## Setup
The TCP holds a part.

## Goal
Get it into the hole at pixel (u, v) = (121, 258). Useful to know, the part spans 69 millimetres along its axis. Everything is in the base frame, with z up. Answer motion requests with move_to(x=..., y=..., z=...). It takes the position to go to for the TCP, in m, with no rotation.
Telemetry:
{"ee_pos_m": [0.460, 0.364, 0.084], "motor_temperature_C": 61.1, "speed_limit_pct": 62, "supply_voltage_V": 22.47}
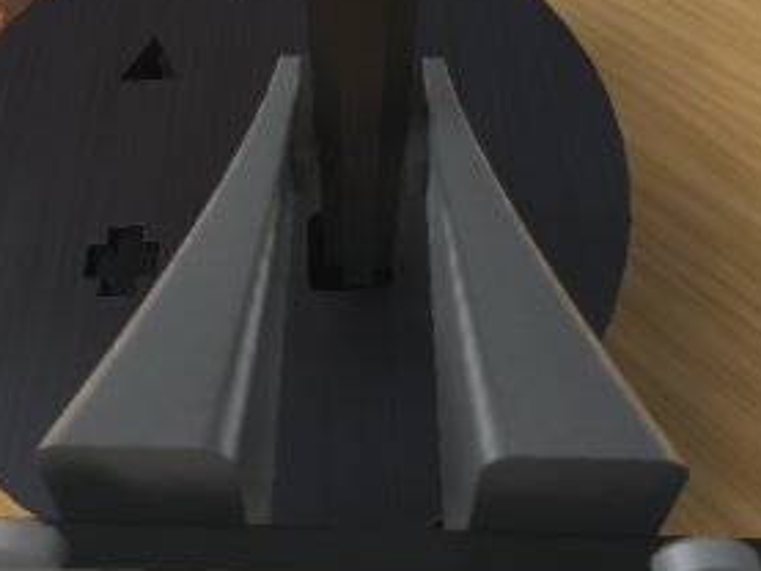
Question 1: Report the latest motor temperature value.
61.1 C
